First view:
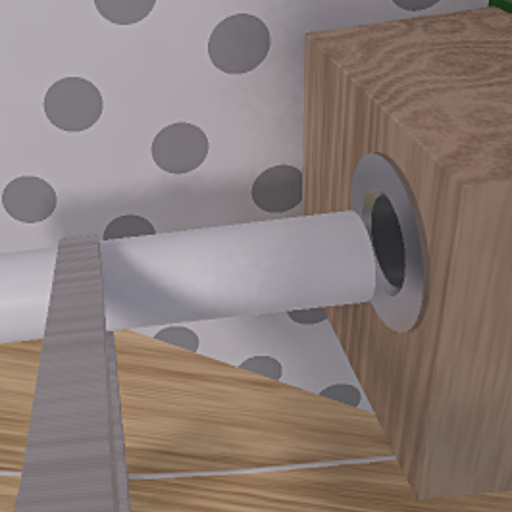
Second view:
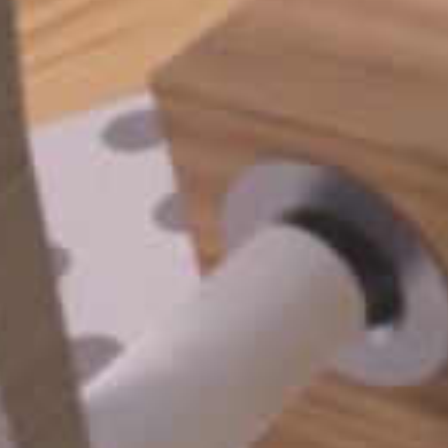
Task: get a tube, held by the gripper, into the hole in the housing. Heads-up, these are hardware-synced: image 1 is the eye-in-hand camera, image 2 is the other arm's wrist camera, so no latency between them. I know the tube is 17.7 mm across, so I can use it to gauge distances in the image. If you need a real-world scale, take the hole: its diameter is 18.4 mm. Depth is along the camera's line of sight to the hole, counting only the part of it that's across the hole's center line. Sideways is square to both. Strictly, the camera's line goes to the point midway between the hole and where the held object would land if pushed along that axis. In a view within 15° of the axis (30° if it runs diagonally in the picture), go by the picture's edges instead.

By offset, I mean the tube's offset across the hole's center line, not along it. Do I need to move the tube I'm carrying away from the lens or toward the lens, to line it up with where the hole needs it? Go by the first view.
I need to move it away from the lens.
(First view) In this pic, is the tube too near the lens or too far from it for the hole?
Too near
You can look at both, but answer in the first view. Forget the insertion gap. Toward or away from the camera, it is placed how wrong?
Too much toward the camera
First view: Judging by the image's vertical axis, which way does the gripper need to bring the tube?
Up
